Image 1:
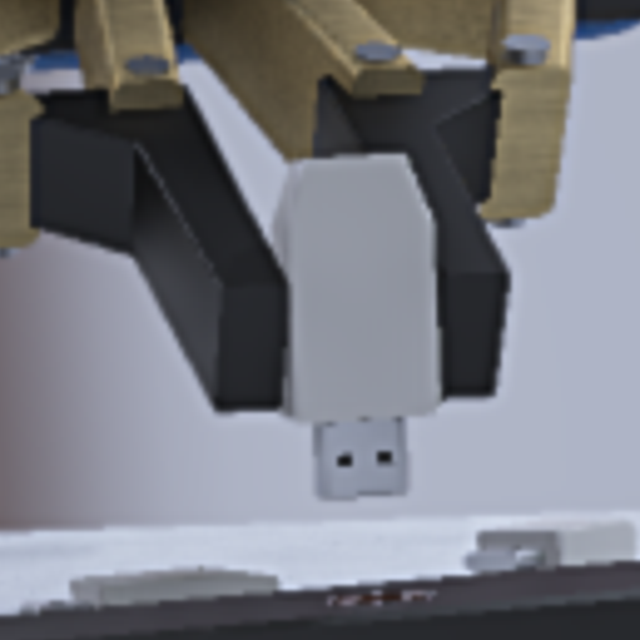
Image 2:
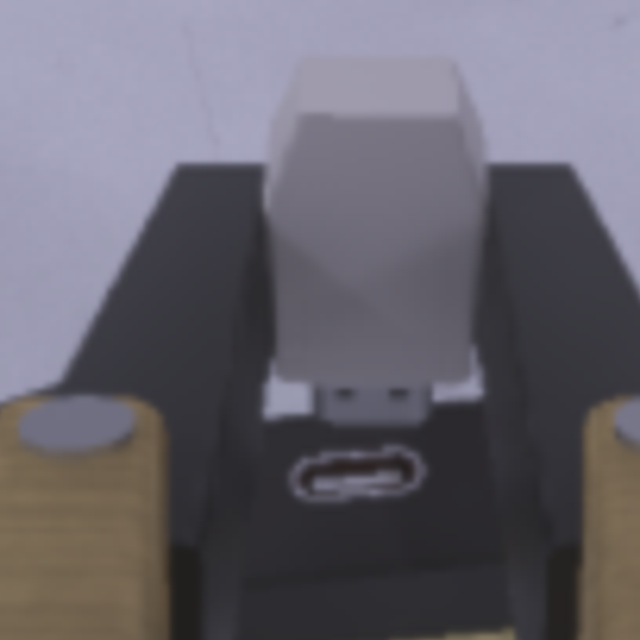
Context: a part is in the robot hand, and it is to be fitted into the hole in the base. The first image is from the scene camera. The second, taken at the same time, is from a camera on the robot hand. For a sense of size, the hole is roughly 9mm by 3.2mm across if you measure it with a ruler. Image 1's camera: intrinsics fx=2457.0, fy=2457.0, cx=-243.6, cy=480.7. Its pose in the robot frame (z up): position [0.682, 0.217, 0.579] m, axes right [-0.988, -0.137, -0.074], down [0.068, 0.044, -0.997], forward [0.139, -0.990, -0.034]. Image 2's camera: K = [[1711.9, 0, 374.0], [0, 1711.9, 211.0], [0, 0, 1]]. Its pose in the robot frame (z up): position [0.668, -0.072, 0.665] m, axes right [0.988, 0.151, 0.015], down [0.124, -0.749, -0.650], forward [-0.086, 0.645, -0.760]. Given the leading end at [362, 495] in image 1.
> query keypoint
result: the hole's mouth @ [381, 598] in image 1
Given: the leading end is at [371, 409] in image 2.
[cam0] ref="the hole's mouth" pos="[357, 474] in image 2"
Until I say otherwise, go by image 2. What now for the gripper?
Roll the part 7° counterclockwise, as seen from its back end. Move the part 1.0 mm left and 1.3 mm to the far side. Then slide it straight in.
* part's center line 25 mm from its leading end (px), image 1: [349, 212]
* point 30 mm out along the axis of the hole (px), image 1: [370, 259]
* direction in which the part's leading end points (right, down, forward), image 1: [0.07, 0.99, 0.10]
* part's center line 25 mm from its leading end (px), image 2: [376, 147]
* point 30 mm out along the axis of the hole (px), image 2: [356, 176]
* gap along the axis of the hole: 9.1 mm
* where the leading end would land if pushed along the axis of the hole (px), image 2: [371, 488]
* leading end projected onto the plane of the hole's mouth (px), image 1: [366, 596]
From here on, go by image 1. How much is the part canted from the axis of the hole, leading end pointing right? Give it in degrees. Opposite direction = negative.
1
